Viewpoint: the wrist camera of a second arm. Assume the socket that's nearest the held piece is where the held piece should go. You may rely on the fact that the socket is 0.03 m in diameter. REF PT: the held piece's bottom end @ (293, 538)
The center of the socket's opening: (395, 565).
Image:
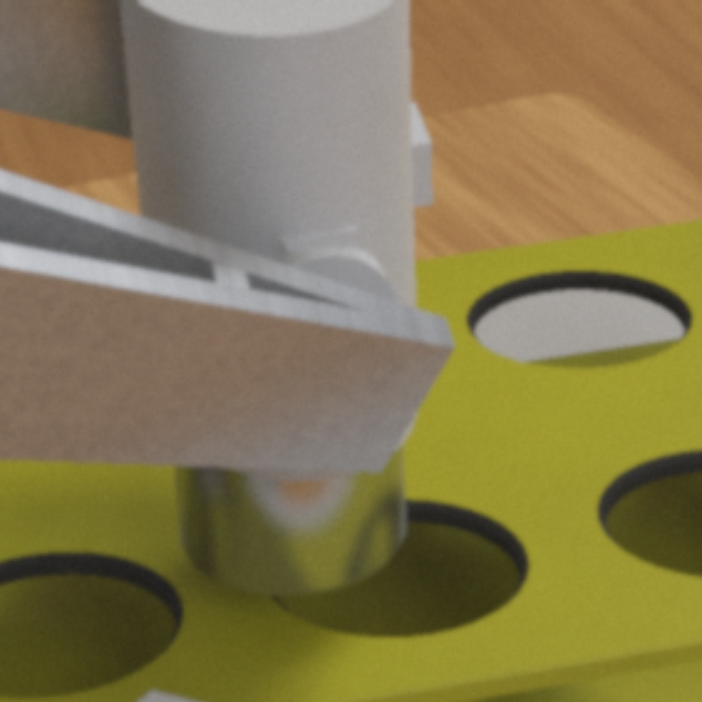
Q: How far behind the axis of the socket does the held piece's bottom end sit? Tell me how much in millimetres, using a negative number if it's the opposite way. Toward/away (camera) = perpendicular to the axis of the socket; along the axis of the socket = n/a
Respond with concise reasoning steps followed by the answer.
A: Tip at (293, 538), socket at (395, 565)
Gap along the axis ≈ 5.3 mm
Pushed straight in, it lands at (295, 577)
Its miss has a component of 7.5 px toward the viewer
Scale that way ≈ 4.35 px/mm
Offset = 7.5 / 4.35 = 1.7 mm
Final answer: -1.7
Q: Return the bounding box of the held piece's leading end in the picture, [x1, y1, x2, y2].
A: [187, 486, 399, 595]
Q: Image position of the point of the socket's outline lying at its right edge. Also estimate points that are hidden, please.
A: (520, 559)
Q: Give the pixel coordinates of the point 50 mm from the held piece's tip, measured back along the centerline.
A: (270, 132)
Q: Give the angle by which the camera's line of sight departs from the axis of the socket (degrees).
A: 59°
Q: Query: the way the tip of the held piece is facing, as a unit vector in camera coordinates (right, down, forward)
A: [0.06, 0.82, 0.57]
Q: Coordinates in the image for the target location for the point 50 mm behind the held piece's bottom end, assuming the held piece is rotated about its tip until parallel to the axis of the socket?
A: (270, 132)
